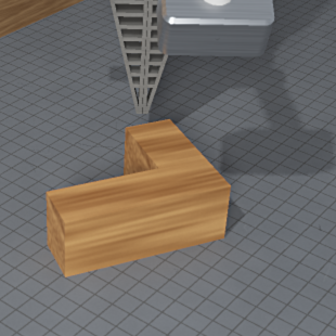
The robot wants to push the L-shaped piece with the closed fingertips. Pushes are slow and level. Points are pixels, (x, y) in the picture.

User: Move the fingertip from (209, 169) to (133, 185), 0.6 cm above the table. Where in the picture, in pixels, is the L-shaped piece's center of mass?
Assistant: (146, 199)

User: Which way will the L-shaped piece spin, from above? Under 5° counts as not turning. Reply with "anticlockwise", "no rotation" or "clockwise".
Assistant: anticlockwise
